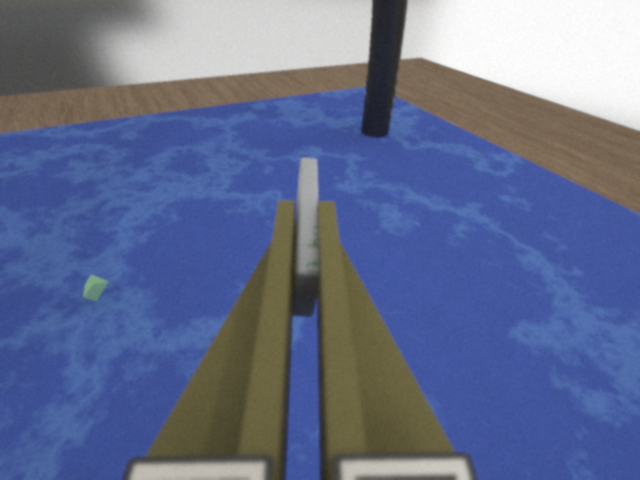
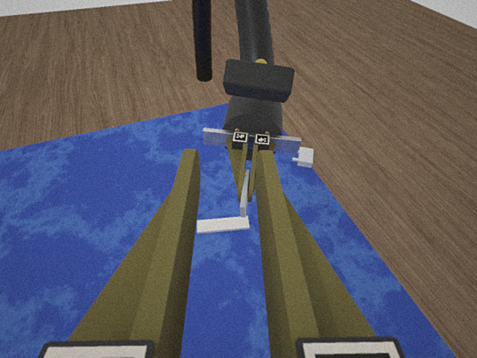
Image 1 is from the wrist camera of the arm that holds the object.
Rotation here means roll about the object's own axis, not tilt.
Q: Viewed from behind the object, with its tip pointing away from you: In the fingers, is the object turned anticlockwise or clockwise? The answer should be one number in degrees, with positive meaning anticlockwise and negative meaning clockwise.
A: -4.5

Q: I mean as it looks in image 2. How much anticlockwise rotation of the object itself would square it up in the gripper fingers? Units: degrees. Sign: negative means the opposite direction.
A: -4.5

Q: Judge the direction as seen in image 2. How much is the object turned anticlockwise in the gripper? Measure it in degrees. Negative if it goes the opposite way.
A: 4.5

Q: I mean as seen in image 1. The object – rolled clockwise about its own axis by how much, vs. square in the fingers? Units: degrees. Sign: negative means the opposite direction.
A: 4.5
